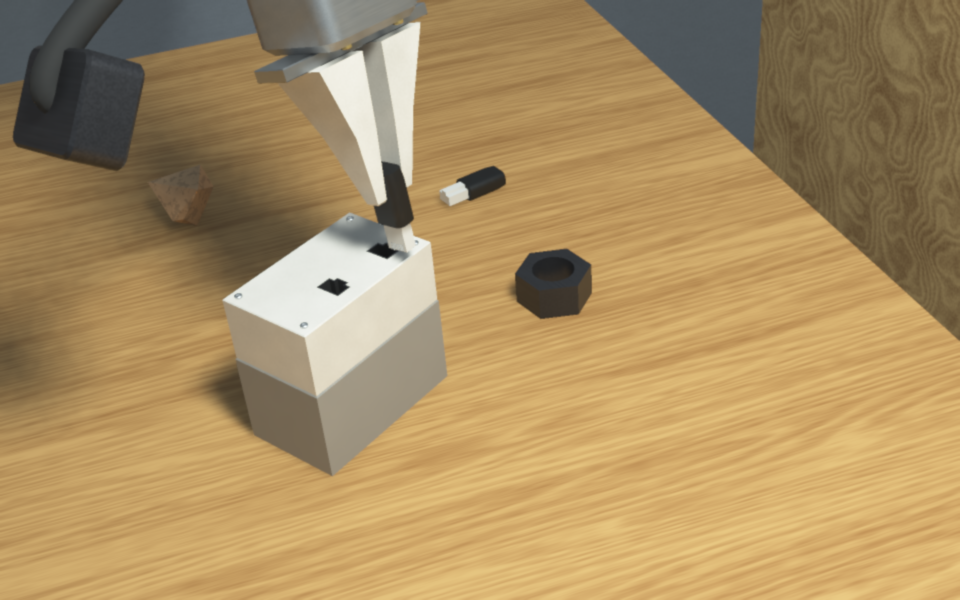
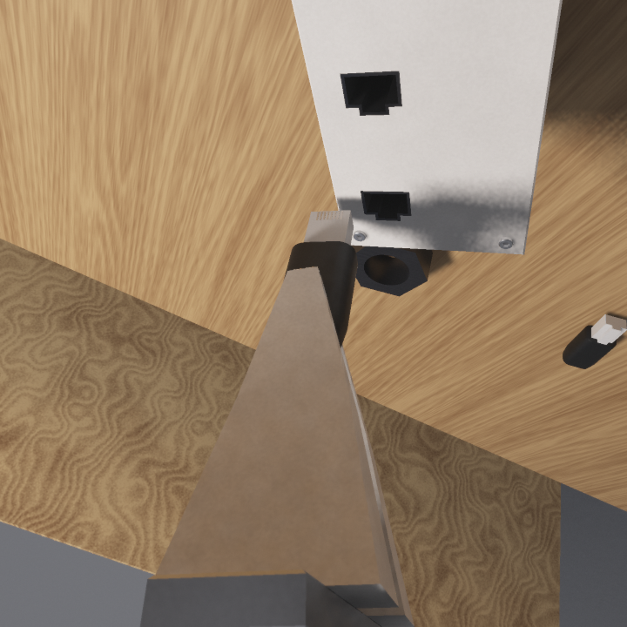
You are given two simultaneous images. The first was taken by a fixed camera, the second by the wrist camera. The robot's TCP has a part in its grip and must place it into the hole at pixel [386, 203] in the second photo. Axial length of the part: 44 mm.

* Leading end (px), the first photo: (402, 247)
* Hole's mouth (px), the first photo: (382, 251)
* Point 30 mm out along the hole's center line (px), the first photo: (375, 199)
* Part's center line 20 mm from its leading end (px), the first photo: (393, 211)
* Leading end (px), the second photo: (332, 219)
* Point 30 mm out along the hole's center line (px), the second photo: (364, 282)
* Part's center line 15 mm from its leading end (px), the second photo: (324, 256)
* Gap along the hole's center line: 7.4 mm
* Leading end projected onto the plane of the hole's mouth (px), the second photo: (338, 201)
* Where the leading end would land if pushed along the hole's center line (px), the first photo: (404, 259)
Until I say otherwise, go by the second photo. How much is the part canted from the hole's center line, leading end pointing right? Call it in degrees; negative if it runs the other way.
-5
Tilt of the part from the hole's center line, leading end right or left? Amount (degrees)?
5 degrees left
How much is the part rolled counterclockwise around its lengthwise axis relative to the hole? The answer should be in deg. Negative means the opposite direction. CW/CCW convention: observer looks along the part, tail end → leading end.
0
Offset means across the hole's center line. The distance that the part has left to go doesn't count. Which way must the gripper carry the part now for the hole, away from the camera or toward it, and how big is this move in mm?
Toward the camera, 4.8 mm.
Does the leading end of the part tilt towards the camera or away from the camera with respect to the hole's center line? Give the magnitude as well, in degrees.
4 degrees away
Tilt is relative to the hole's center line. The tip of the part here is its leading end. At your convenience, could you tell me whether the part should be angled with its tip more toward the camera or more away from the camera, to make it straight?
Toward
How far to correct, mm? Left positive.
-13.5 mm
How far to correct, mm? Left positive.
-13.5 mm
